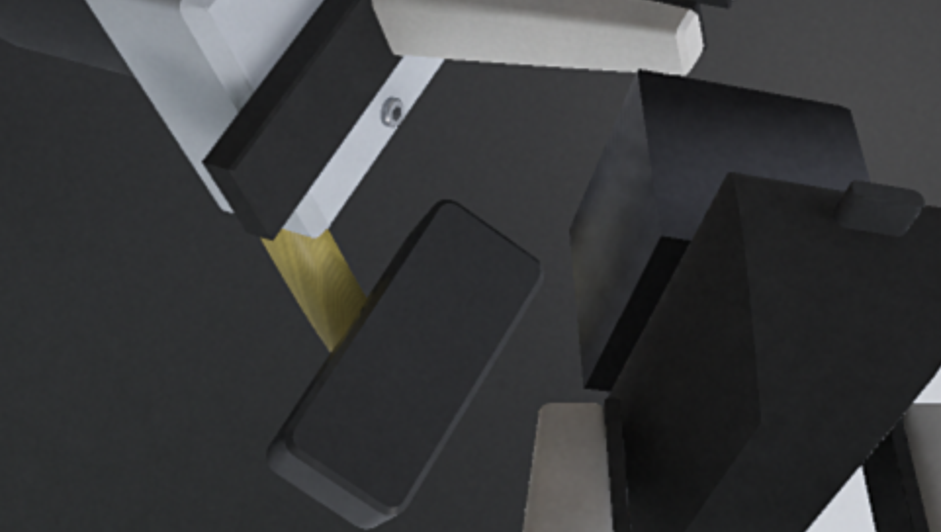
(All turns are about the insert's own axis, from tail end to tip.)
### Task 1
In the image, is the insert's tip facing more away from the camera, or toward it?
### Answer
Away

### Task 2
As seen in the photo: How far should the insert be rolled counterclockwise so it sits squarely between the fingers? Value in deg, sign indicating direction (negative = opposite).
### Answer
14.1

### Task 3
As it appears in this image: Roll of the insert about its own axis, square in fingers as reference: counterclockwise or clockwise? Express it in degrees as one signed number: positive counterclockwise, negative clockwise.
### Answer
-14.1

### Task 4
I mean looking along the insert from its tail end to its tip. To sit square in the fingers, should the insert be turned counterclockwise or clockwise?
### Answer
Counterclockwise

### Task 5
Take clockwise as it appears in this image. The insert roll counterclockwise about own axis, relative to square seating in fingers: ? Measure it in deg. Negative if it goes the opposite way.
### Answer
-14.1
